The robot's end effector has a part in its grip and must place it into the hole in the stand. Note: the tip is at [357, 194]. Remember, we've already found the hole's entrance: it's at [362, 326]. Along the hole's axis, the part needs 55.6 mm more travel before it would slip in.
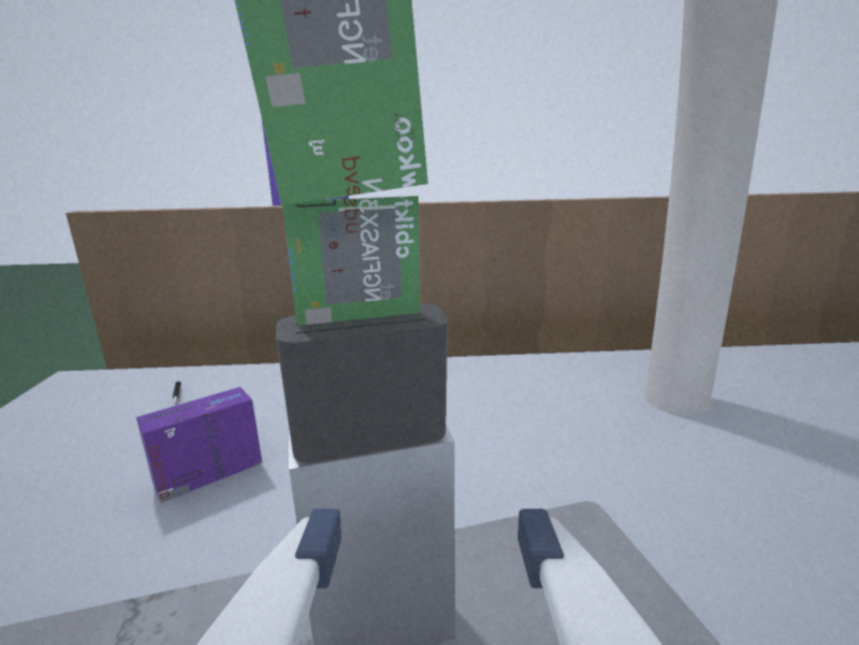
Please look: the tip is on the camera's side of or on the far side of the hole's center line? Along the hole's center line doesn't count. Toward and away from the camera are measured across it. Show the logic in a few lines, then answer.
Tip at [357, 194], hole at [362, 326]
Gap along the axis ≈ 55.6 mm
Pushed straight in, it lands at [365, 332]
Its miss has a component of 6.7 px towards the camera
Scale that way ≈ 0.99 px/mm
Offset = 6.7 / 0.99 = 6.8 mm
=> Camera's side

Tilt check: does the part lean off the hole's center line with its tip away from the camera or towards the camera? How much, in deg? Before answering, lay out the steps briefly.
If it were straight, the part would be seen about 81° from end-on
It's seen about 78° from end-on
Its rear end leans 81 - 78 = 3° towards the camera, so its tip points away from the camera
=> Away, 3°

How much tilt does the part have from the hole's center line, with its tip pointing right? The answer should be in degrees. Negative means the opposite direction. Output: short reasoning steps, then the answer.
Tip at [357, 194]
50 mm back along its center line: [332, 36]
If it were straight, that would be at [347, 37]
The difference has a component of 15.4 px left
At about 3.15 px/mm, that's 15.4 / 3.15 = 4.9 mm
Its rear end leans asin(4.9 / 50) = 6° that way, so its tip points right
=> 6

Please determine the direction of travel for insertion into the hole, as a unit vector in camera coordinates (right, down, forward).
[0.00, 0.92, 0.40]

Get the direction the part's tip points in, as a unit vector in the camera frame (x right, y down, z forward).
[0.09, 0.88, 0.46]

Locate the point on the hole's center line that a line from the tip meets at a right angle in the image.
[354, 191]
